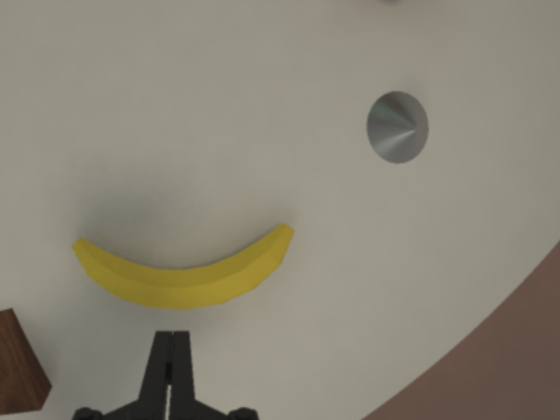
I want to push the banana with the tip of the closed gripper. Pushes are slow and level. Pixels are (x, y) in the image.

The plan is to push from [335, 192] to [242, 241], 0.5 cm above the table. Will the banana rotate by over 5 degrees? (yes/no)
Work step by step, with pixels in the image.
In the image, it goes mostly left.
The center of mass is at [184, 277].
The push's line passes through the center of mass.
Pushing left, through the center of mass, slides it with almost no turn.
Answer: no
